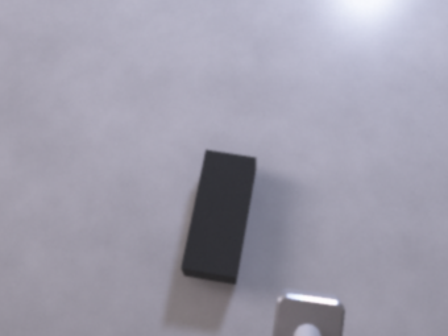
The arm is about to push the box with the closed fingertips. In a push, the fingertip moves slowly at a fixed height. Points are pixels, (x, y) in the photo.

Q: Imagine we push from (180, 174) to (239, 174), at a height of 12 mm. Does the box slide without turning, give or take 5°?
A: No.
